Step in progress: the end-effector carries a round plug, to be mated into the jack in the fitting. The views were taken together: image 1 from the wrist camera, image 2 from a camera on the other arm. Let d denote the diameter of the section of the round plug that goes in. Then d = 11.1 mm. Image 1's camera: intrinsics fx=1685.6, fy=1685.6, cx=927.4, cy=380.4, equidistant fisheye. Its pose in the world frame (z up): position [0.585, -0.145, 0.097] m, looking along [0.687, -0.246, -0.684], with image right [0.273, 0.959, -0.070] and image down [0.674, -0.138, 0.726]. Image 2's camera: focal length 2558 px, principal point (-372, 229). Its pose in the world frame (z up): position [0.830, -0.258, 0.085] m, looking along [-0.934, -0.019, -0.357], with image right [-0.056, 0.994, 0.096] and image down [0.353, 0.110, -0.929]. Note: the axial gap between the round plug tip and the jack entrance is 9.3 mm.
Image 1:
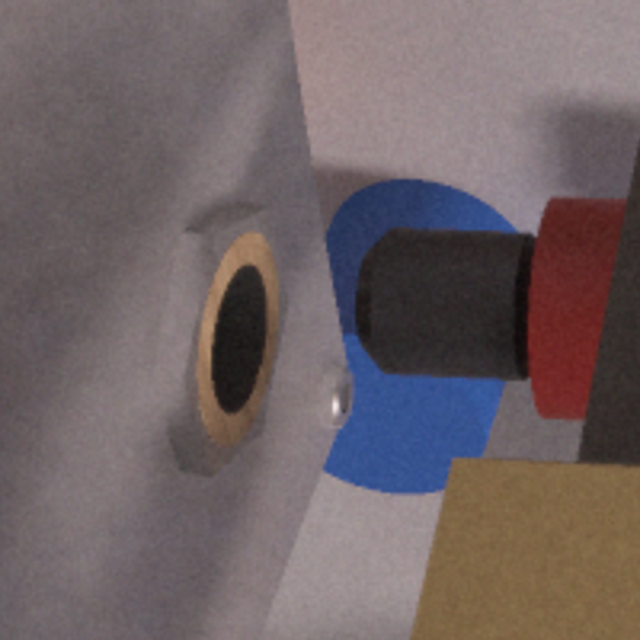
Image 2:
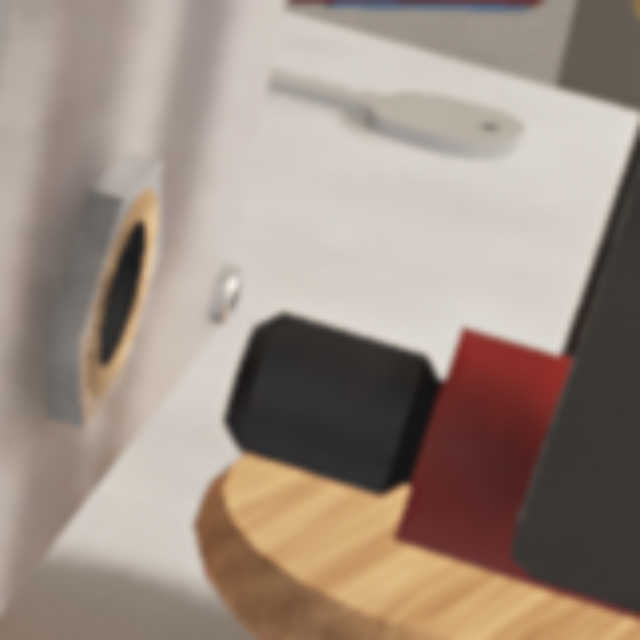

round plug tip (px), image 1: (369, 300)
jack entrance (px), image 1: (239, 339)
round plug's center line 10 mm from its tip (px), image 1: (497, 305)
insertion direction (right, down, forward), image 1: [-0.99, -0.13, -0.04]
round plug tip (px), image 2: (239, 374)
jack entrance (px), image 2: (122, 293)
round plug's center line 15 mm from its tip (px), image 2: (441, 437)
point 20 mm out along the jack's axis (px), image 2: (392, 361)
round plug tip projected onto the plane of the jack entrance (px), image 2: (117, 342)
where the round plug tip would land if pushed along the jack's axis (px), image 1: (256, 285)

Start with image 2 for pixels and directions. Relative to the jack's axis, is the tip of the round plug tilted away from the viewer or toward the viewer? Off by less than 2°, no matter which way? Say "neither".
toward

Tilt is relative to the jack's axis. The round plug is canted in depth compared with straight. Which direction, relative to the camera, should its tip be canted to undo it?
Away from the camera

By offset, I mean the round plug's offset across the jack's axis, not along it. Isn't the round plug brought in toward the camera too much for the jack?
No

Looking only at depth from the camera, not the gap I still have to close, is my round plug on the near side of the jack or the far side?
It's on the far side.

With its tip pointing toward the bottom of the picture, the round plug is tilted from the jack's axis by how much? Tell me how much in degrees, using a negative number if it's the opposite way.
-3

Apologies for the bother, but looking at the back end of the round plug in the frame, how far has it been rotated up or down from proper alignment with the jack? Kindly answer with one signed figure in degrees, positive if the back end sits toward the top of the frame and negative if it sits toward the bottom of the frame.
-3°

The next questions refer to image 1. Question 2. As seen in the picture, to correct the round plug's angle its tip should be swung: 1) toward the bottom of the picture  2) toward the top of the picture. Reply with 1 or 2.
2

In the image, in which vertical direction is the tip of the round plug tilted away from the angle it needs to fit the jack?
Down
